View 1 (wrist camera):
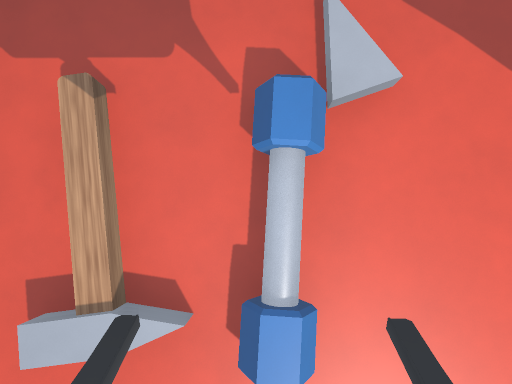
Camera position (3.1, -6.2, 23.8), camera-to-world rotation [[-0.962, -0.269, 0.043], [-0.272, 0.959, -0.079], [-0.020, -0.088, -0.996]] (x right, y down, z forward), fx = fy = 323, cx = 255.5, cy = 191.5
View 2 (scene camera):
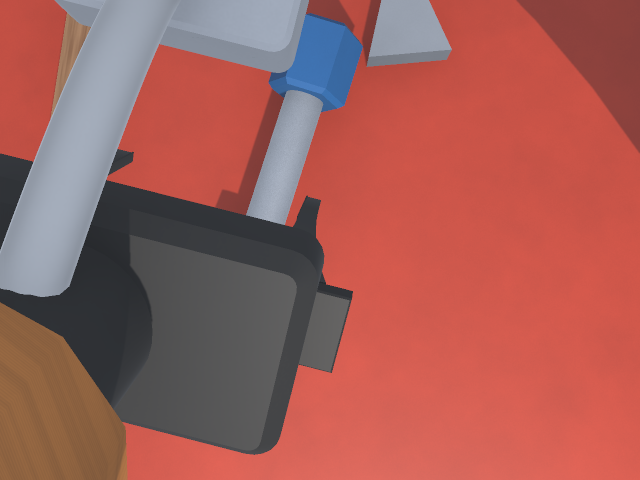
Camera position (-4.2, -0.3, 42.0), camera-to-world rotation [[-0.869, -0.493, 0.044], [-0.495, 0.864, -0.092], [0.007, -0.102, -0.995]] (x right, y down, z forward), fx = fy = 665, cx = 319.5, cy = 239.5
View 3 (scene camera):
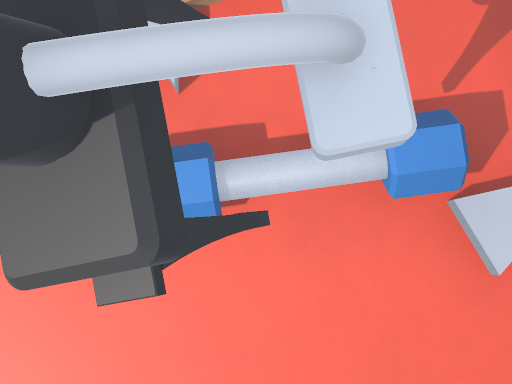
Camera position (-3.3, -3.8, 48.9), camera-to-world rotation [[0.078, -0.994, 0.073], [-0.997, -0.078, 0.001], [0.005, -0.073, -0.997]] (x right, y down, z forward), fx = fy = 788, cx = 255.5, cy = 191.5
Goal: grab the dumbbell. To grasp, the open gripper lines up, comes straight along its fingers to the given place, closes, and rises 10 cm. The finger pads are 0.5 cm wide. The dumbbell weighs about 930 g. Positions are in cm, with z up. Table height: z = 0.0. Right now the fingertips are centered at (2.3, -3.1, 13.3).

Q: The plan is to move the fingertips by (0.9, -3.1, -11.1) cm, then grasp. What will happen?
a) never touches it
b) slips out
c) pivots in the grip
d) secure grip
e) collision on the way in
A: d
